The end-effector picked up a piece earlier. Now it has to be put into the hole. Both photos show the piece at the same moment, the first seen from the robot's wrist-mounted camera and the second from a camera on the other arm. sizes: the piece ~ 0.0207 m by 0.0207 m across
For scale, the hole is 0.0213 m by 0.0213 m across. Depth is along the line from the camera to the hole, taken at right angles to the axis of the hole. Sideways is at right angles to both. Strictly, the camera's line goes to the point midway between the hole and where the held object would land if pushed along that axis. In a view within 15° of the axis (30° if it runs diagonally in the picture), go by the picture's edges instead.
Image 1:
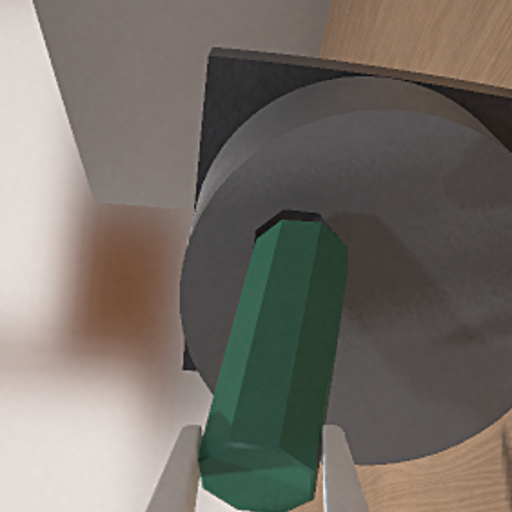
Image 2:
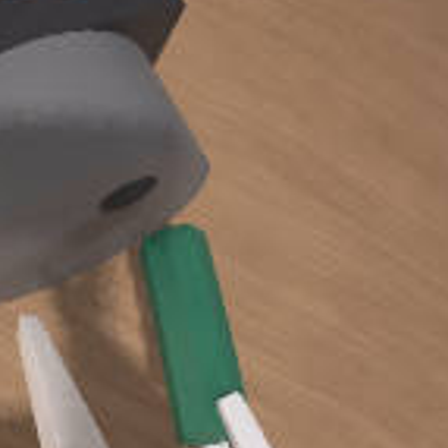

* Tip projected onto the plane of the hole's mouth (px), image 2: (144, 189)
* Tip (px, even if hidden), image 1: (302, 255)
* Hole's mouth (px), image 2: (127, 195)

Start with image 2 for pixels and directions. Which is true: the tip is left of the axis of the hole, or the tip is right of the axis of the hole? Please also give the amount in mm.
Right, 5.6 mm

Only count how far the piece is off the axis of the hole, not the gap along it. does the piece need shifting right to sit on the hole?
no

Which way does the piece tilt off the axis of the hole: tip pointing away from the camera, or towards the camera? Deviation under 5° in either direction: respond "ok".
Away
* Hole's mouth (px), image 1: (295, 250)
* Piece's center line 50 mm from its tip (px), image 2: (206, 393)
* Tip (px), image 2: (171, 241)
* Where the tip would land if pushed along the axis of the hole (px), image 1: (299, 226)

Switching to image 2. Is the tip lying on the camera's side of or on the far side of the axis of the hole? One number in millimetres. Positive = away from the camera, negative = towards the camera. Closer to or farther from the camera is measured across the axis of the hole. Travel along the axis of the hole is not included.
3.4

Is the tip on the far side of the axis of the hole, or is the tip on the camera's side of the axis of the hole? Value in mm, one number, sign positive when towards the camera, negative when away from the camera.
-3.4
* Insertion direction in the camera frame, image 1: [-0.02, -0.56, 0.83]
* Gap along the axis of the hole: 18.9 mm
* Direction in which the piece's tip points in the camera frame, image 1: [0.14, -0.77, 0.63]

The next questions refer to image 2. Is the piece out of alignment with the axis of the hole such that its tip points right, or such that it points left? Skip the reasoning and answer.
Right
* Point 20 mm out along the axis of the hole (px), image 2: (156, 250)
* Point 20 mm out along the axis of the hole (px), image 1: (298, 283)
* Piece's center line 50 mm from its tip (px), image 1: (267, 426)
